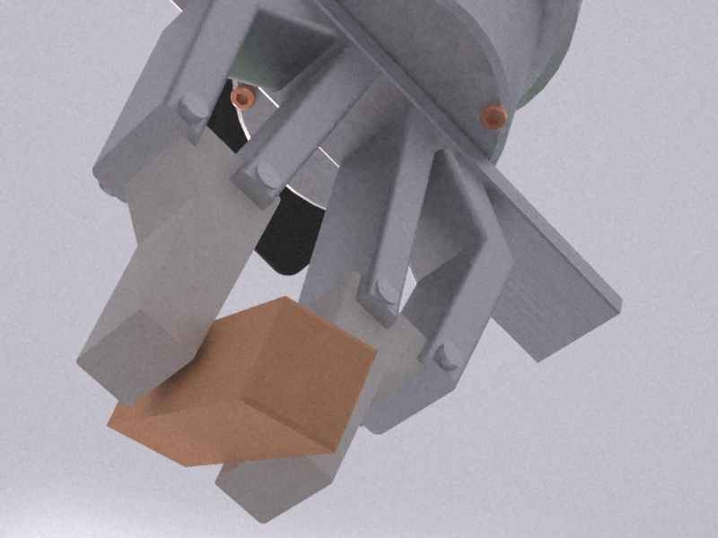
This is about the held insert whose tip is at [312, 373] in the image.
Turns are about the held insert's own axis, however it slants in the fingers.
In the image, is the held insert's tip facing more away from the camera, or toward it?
Toward
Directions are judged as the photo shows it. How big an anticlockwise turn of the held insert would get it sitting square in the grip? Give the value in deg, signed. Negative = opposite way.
-13
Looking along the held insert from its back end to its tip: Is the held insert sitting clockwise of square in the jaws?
Yes
